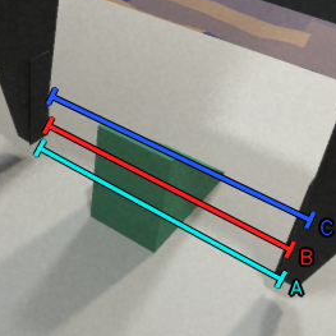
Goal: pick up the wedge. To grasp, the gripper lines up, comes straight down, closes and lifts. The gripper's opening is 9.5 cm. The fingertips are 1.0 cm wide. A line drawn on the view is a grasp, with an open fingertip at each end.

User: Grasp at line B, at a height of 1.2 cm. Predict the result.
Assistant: It's held firmly, and lifts cleanly.
